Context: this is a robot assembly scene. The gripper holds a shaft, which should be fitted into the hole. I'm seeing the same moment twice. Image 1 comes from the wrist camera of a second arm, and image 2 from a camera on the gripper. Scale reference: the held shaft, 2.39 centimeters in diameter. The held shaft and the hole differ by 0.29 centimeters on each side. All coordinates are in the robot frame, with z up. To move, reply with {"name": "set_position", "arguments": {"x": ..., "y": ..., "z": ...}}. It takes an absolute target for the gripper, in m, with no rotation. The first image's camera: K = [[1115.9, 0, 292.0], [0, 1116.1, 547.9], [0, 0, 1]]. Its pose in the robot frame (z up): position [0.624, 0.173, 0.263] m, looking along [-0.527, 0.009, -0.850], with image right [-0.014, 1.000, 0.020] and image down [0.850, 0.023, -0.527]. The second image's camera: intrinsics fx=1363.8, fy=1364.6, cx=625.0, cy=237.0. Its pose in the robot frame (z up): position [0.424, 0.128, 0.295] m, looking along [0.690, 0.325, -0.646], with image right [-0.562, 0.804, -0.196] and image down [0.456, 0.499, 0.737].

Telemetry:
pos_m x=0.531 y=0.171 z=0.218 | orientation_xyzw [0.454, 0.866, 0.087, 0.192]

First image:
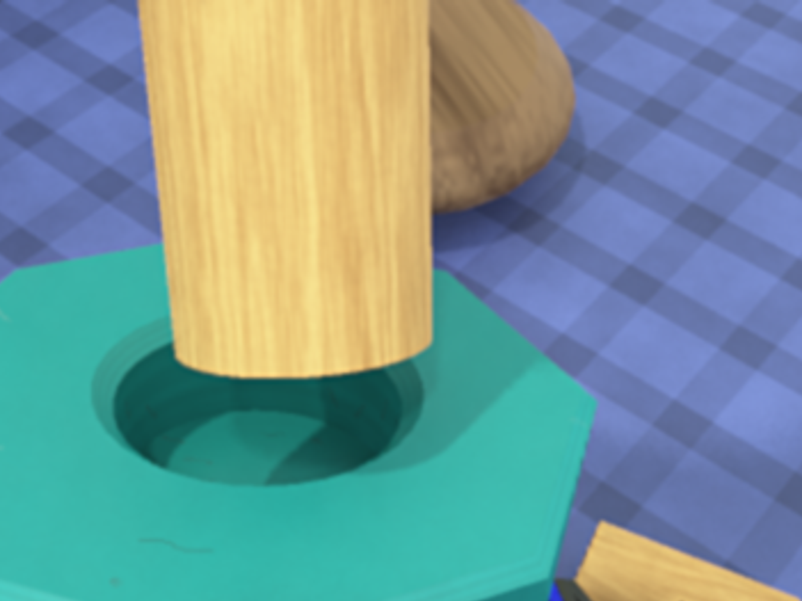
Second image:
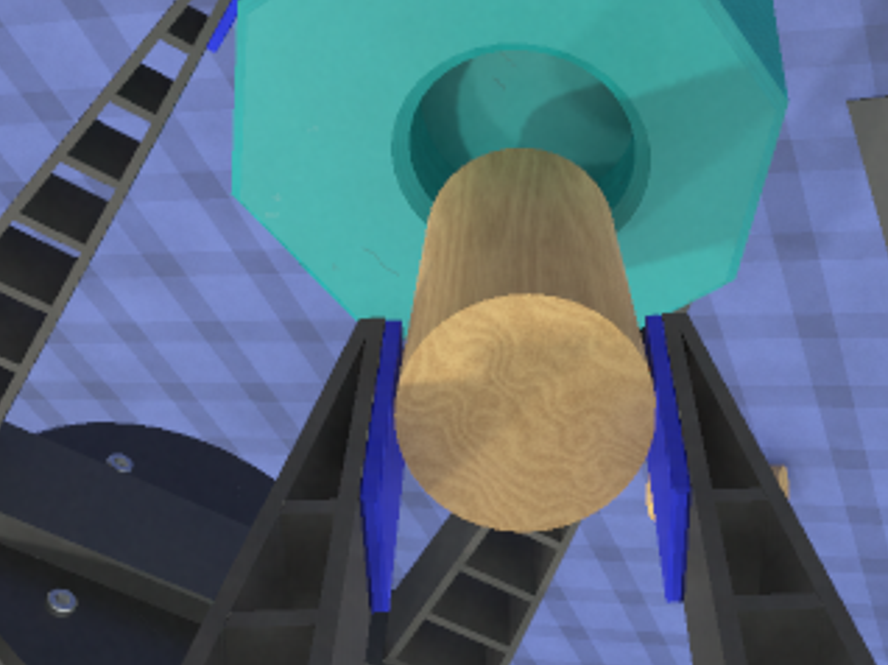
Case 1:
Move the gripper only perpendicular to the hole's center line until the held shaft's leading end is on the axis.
{"name": "set_position", "arguments": {"x": 0.526, "y": 0.167, "z": 0.217}}
